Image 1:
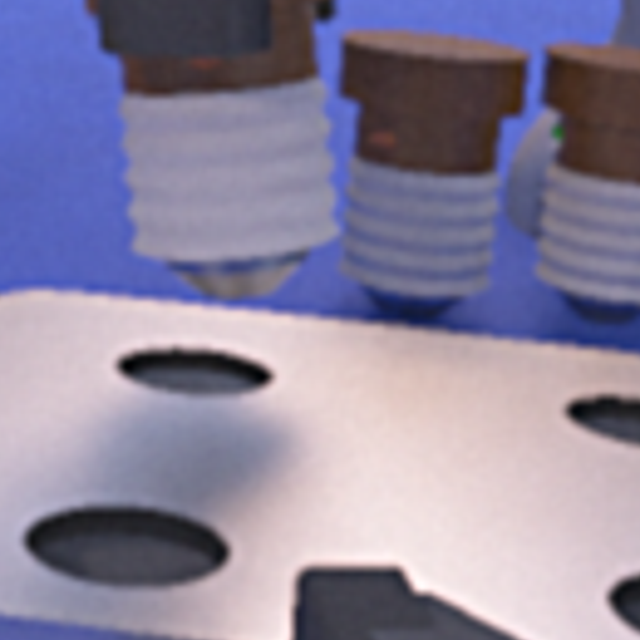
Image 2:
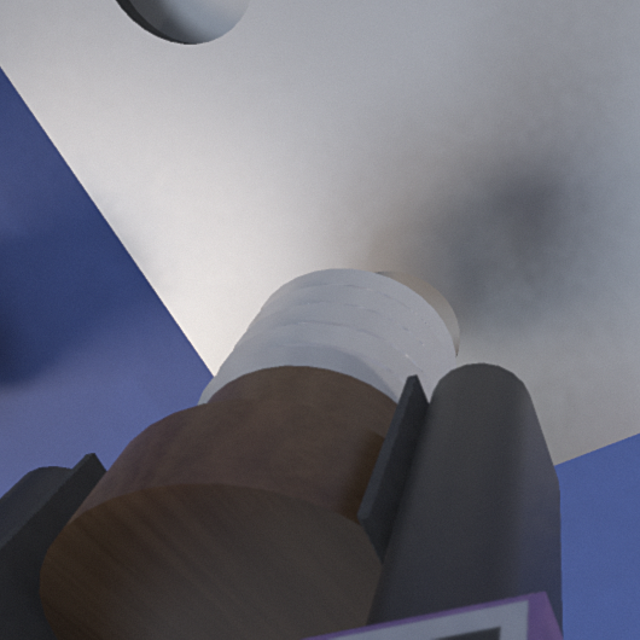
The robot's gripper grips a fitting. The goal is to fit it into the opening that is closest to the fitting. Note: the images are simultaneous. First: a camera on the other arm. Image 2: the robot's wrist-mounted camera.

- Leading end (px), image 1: (239,290)
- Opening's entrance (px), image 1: (194,370)
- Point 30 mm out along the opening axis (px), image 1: (208,191)
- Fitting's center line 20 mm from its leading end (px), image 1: (229,167)
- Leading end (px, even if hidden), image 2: (366,331)
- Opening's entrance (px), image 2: (393,334)
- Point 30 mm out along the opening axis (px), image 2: (349,406)
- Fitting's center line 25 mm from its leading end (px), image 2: (329,421)
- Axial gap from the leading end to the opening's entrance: 15 mm
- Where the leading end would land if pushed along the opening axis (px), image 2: (386,303)
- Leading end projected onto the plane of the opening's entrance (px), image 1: (232,378)

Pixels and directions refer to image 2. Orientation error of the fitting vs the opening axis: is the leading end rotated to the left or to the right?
Left

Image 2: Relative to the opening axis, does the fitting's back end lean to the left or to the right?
Right

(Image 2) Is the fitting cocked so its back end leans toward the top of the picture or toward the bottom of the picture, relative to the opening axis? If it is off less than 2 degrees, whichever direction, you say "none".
Down

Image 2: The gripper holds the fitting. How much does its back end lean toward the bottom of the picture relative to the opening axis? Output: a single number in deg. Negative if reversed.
9

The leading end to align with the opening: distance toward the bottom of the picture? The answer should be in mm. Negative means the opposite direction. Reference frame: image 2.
7

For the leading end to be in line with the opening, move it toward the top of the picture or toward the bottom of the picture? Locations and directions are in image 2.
Down

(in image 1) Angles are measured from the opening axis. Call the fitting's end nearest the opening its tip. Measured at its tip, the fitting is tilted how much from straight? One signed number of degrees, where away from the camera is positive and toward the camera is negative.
-2°

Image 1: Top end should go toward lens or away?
toward

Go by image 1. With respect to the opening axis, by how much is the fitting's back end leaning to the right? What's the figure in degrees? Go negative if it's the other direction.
-9

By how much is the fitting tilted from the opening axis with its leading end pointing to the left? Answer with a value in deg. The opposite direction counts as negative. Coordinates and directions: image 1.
-9
